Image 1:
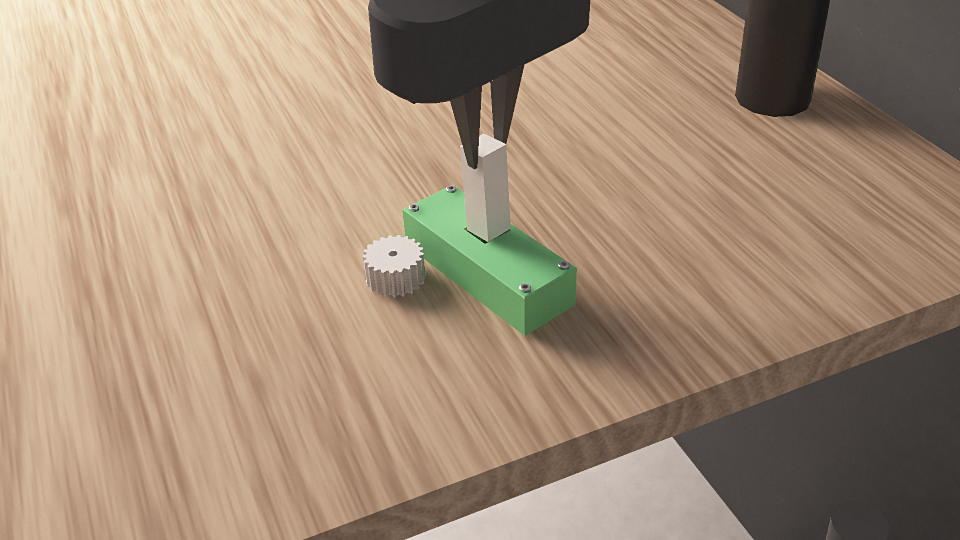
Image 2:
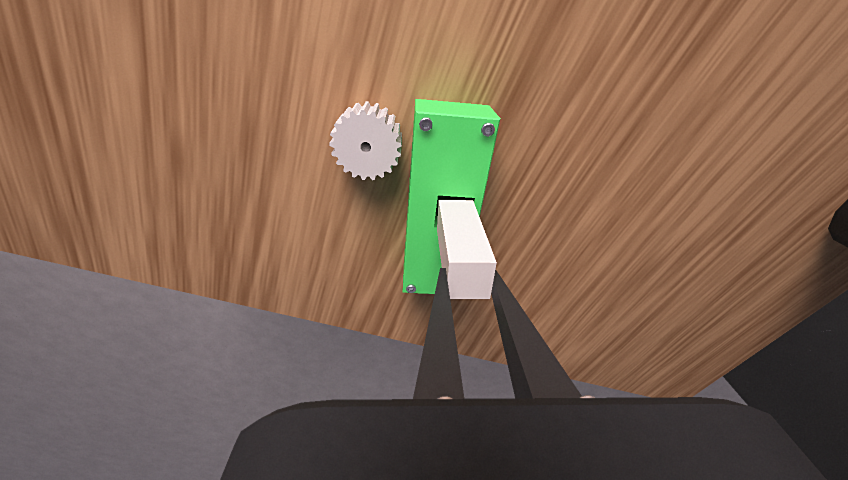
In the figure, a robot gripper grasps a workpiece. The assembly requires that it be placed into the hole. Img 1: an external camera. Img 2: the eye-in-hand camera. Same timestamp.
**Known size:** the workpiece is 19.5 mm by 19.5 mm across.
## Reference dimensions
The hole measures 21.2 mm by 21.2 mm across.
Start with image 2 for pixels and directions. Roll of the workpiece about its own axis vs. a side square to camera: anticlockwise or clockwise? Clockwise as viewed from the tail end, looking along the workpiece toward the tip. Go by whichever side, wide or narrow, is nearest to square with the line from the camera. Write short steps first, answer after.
Across its tip, its midline runs from (437, 215) to (471, 215)
Square to the camera, that would run from (438, 219) to (471, 211)
So it's rolled about 17° clockwise
Answer: clockwise
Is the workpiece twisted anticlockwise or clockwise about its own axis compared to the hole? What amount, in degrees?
3 degrees anticlockwise
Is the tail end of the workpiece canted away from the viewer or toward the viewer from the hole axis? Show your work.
Tip at (454, 215)
50 mm back along its center line: (466, 266)
If it were straight, that would be at (466, 269)
The difference has a component of 3.6 px toward the viewer
At about 1.7 px/mm, that's 3.6 / 1.7 = 2.1 mm
Its tail end leans asin(2.1 / 50) = 2° that way, so its tip points away from the viewer
Answer: toward
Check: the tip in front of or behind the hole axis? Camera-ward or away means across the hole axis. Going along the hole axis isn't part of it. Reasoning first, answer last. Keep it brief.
Image 2: tip at (454, 215), hole at (453, 213)
Image 1: tip at (488, 229), hole at (487, 229)
Let g be the gap along the axis, d the offset away from image 2's camera, and s the offset to the right in image 2
s ≈ 0.1 mm
In image 2 it looks 1.4 mm out along the axis: 0.5 g + 0.87 d = 1.4
In image 1 it looks 0.1 mm out along the axis: 0.8 g - 0.33 d + 0.51 s = 0.1
Solving: g = 0.6 mm, d = 1.3 mm
Answer: behind
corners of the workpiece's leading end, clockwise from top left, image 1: (467, 229), (489, 216), (510, 228), (488, 242)
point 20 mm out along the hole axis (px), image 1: (486, 203)
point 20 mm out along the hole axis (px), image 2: (457, 231)
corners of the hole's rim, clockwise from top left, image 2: (437, 195), (475, 197), (468, 229), (433, 227)
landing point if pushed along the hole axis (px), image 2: (454, 214)
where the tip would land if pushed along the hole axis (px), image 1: (488, 229)
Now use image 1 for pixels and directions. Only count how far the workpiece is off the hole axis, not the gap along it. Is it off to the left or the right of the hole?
right
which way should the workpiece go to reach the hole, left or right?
left
